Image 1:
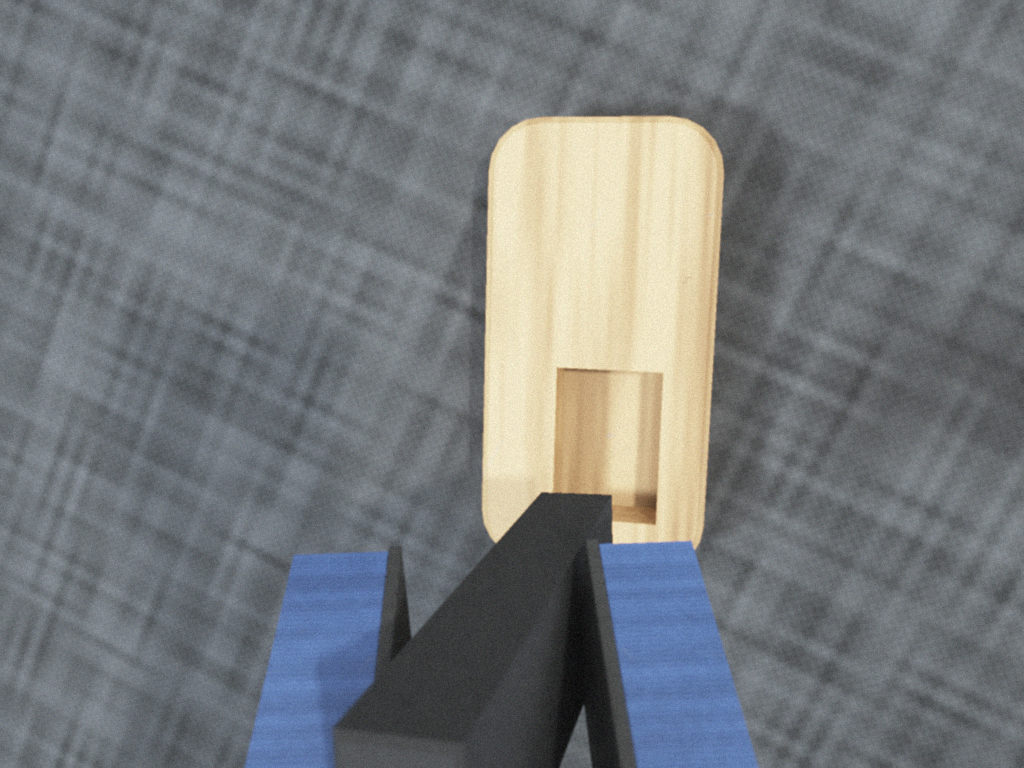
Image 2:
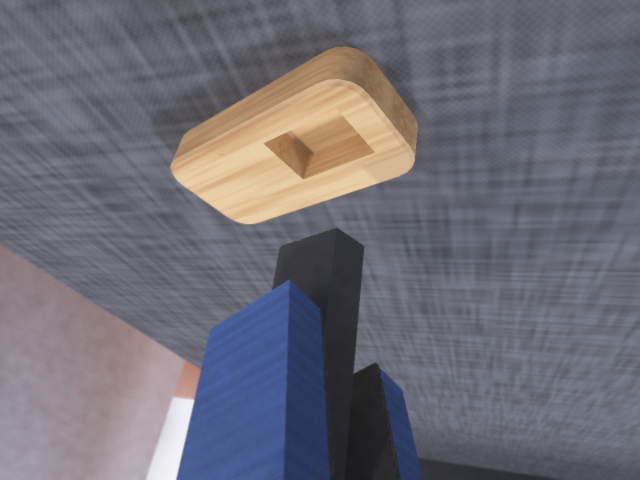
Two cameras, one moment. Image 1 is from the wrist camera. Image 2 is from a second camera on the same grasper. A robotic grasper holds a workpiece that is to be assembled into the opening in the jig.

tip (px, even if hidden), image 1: [578, 556]
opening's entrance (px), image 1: [606, 446]
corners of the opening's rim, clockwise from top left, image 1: [556, 367], [663, 372], [656, 525], [551, 516]
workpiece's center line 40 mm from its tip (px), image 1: [486, 715]
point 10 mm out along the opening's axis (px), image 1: [600, 460]
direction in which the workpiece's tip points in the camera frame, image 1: [0.27, -0.14, 0.95]
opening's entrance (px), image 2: [318, 147]
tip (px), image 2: [321, 244]
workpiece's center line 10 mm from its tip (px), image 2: [315, 287]
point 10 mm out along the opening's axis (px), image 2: [311, 177]
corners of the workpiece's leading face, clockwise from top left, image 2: [283, 245], [336, 227], [360, 243], [307, 258]
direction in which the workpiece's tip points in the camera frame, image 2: [0.12, -0.88, 0.46]
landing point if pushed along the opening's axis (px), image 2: [342, 139]
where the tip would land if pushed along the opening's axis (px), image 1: [602, 491]
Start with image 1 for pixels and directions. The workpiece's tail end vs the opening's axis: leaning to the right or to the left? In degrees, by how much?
left, 4°
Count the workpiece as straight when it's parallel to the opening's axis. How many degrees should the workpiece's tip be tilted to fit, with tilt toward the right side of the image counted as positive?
-4°
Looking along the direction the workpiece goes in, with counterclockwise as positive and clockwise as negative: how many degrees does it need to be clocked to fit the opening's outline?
-3°
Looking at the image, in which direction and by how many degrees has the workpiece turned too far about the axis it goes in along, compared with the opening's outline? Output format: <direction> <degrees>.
counterclockwise 3
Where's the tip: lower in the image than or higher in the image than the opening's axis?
lower
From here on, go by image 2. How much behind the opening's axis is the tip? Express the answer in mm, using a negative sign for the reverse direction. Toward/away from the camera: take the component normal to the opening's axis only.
-5
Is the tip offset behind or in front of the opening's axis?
in front
